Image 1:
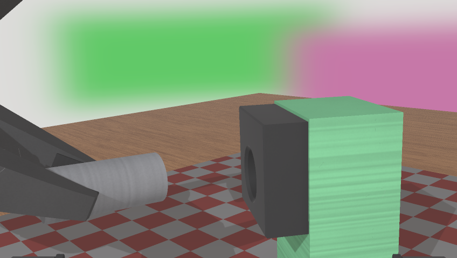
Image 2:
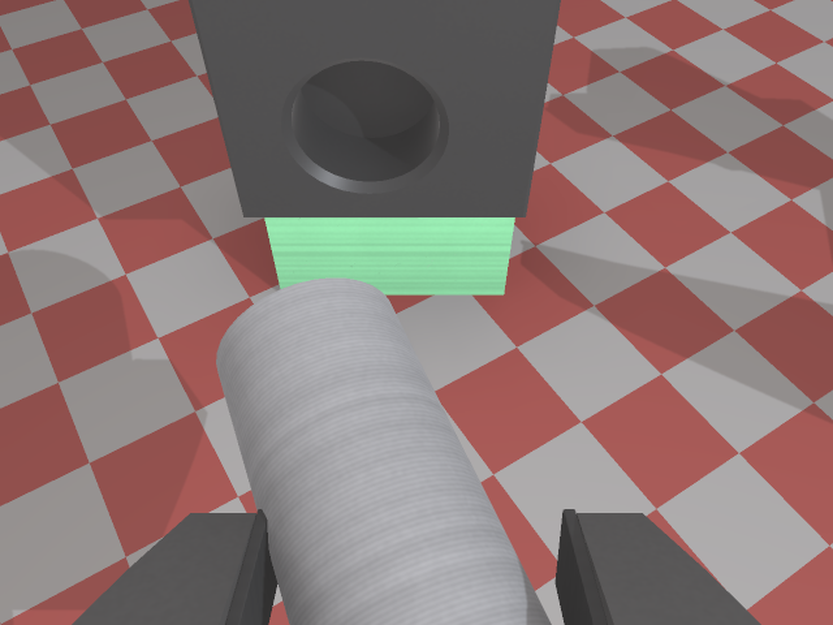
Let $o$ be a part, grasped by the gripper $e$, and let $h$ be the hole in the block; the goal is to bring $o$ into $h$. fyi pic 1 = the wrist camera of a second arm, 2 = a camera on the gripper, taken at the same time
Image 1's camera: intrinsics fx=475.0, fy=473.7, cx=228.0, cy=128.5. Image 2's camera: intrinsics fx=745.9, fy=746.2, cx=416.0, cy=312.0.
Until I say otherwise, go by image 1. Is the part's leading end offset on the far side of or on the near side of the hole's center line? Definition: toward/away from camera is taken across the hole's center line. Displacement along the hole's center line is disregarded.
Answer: far side
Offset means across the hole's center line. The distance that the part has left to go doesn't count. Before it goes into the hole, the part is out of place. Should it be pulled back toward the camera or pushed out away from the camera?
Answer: Pulled back
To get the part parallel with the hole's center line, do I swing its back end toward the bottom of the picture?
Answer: no
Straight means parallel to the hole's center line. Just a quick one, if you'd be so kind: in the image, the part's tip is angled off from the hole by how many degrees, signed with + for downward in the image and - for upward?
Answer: -4.8°
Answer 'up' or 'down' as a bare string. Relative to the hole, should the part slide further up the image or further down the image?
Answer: down
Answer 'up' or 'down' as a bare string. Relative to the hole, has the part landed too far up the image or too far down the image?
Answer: up
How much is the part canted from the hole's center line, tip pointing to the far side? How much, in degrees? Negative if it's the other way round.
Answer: 21.5
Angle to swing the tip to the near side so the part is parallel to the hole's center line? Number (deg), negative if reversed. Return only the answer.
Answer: 21.5
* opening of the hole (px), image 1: [250, 174]
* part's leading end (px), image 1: [157, 176]
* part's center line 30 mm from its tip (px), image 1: [99, 186]
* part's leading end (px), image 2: [309, 344]
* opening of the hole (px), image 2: [365, 131]
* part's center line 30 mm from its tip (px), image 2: [385, 540]
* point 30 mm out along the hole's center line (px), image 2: [357, 257]
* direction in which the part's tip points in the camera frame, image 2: [-0.37, -0.71, 0.59]
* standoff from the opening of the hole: 4.70 cm
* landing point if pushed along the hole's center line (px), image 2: [332, 126]
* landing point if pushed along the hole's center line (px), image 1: [247, 168]
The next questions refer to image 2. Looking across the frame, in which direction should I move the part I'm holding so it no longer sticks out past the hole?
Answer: To the right.
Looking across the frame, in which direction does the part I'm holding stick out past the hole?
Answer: To the left.
